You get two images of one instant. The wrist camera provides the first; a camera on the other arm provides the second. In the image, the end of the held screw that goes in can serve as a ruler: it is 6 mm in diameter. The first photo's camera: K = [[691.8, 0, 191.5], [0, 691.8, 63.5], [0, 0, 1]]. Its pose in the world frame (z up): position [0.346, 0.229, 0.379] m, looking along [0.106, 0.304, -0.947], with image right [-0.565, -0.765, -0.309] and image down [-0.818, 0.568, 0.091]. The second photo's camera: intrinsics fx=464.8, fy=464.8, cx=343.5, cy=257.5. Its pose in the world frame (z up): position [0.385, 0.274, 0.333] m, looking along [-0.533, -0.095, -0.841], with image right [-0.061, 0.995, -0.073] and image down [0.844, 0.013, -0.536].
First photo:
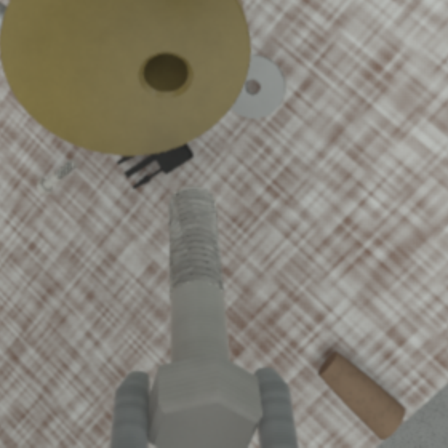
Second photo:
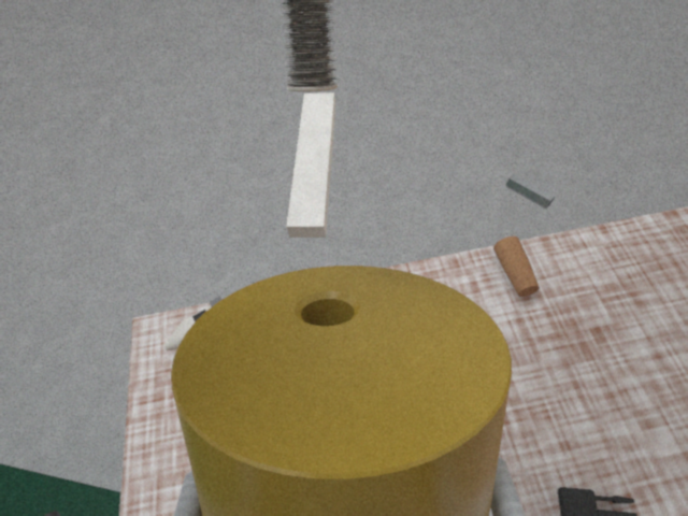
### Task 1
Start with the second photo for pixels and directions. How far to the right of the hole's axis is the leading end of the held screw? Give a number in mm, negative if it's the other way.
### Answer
-0.4
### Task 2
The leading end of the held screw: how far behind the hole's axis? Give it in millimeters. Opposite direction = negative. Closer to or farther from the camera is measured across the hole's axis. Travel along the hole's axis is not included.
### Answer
3.9
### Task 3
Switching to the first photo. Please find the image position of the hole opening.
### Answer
(165, 75)
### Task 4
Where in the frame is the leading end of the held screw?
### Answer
(192, 202)
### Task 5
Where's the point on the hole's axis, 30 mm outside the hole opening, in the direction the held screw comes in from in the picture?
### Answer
(166, 206)
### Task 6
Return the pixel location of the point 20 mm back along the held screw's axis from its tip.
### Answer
(199, 338)
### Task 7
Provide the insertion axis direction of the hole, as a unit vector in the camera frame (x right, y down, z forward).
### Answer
[-0.04, -0.51, 0.86]
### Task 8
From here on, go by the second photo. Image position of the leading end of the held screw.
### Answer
(312, 89)
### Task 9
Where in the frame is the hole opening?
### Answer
(327, 307)
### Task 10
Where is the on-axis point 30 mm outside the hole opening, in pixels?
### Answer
(314, 61)
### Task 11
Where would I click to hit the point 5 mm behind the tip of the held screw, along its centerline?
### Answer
(309, 40)
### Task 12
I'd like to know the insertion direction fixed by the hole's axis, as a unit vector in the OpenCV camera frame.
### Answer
[0.03, 0.90, 0.43]
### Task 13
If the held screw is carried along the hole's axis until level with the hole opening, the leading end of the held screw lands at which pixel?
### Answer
(323, 293)
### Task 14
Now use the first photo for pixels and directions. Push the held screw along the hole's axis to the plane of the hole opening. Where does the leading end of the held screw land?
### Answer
(186, 87)
